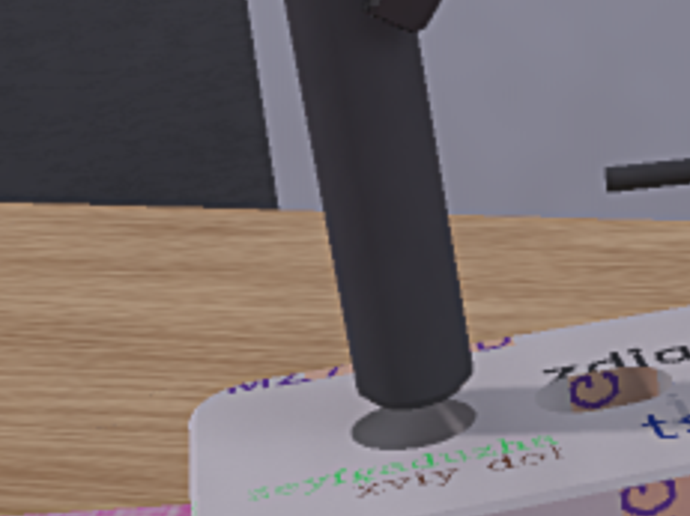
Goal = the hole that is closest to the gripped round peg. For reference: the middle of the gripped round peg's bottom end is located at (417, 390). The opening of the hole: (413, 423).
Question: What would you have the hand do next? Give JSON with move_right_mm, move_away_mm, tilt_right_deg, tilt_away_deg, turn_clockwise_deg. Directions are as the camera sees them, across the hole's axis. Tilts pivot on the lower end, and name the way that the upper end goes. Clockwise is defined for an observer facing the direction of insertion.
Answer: {"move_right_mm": -1.2, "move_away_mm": -3.2, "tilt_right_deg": 2, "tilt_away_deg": 1, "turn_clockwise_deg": 0}
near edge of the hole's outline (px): (417, 448)
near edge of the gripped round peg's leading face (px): (420, 408)
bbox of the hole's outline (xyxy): [350, 398, 476, 450]
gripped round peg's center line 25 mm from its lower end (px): (388, 226)
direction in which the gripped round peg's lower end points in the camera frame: [0.09, 0.94, 0.32]
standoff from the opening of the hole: 3.6 mm
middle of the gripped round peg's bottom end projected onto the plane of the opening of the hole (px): (420, 413)
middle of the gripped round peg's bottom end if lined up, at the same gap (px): (410, 400)
